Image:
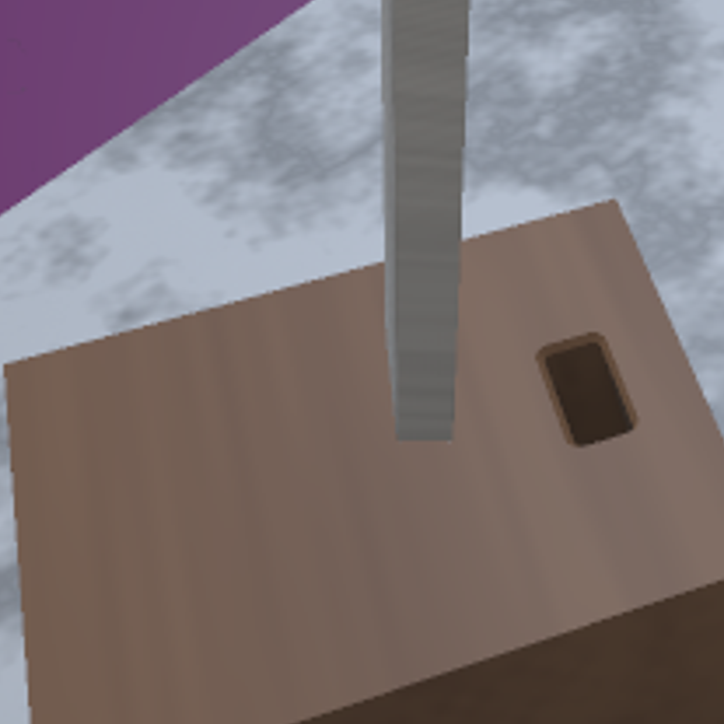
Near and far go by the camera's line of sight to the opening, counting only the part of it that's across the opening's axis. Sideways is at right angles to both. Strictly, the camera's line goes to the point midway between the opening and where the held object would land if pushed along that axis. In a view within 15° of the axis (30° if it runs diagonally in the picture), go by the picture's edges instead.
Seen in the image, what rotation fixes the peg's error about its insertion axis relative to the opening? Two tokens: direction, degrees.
anticlockwise 7
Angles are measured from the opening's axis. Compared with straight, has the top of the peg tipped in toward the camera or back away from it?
It has tipped 9 degrees in toward the camera.
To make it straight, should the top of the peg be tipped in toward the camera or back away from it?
It should be tipped 9 degrees back away from the camera.
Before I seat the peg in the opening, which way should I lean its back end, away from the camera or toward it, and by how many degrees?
Away from the camera, by 9 degrees.
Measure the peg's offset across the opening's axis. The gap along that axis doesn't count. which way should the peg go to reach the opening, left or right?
right
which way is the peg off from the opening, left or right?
left
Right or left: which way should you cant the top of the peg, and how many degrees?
Left, 17 degrees
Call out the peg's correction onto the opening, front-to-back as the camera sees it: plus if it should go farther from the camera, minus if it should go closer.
+6.9 mm
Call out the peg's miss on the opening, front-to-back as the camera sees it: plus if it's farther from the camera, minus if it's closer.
-6.9 mm
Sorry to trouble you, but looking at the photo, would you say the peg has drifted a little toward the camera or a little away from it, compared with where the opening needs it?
toward
